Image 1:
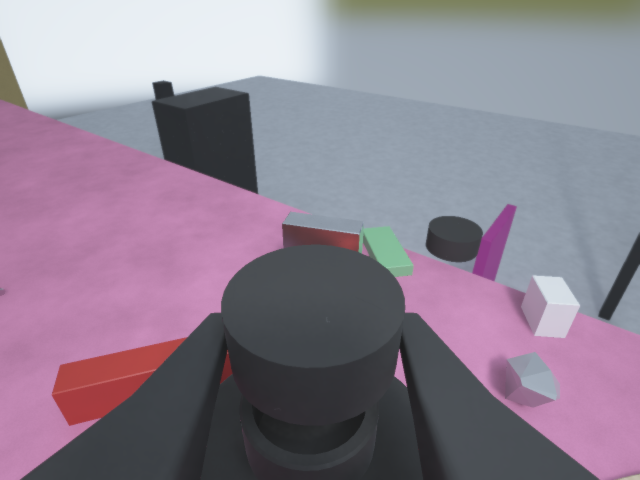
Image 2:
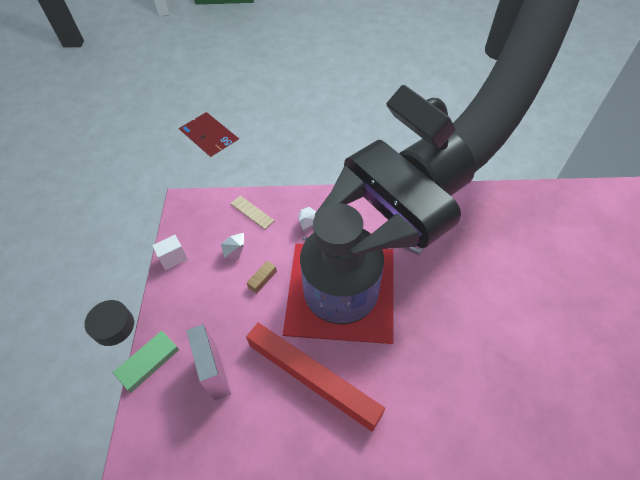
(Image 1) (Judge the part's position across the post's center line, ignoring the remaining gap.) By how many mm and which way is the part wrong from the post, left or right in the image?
1.6 mm right
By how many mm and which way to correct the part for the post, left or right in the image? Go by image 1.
1.6 mm left
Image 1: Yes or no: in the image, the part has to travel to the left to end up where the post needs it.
Yes
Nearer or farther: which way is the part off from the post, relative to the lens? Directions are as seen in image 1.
Farther
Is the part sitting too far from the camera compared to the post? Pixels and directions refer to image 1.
Yes
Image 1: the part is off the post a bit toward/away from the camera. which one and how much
away, 4.5 mm
